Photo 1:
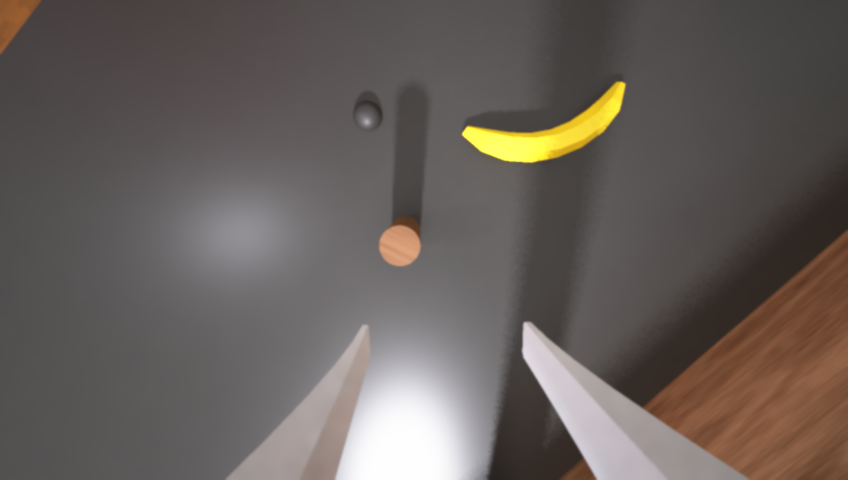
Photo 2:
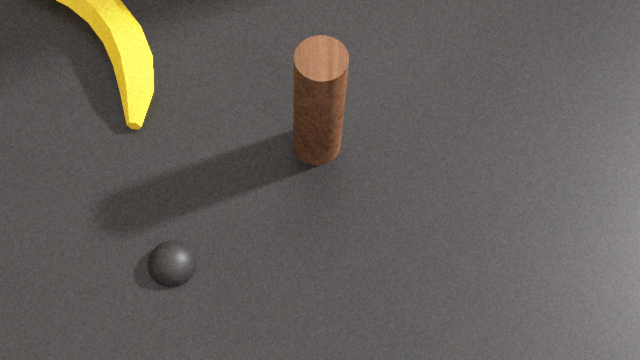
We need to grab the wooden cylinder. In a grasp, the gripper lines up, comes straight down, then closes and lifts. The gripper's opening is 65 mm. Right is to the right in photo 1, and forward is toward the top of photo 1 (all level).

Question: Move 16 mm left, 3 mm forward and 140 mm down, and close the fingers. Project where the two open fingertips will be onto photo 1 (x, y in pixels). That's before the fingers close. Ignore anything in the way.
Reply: (376, 263) and (452, 262)

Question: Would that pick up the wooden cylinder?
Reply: No.

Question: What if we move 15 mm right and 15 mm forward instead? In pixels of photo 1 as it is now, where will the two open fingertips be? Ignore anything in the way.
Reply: (405, 305) and (561, 302)

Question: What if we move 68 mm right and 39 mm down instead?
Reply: (505, 307) and (624, 305)

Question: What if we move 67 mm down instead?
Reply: (387, 292) and (490, 290)

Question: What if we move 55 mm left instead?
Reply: (237, 341) and (392, 338)

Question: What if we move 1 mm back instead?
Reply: (369, 344) and (522, 341)

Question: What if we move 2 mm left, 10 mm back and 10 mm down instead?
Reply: (369, 350) and (511, 348)

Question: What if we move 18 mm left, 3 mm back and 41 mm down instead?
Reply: (348, 313) and (467, 311)
